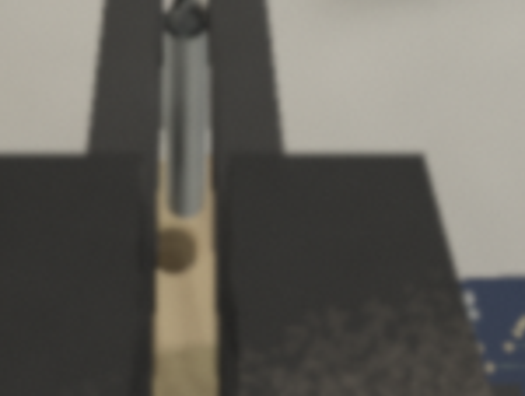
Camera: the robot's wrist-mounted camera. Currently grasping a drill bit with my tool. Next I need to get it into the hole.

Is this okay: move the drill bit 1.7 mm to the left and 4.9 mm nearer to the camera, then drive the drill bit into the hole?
No. That move goes the wrong way. Tilt the drill bit's rear end 2° nearer to the camera, pivoting on its bottom. Shift the drill bit 1.7 mm to the left and 4.9 mm further from the camera. Then slide it straight in.
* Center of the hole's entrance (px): (172, 247)
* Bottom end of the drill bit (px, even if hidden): (185, 202)
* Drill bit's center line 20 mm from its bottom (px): (185, 105)
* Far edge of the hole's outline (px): (173, 224)
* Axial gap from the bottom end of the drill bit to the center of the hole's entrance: 19.0 mm
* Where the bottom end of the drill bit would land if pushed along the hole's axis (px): (183, 280)
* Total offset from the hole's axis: 5.1 mm
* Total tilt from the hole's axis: 2°
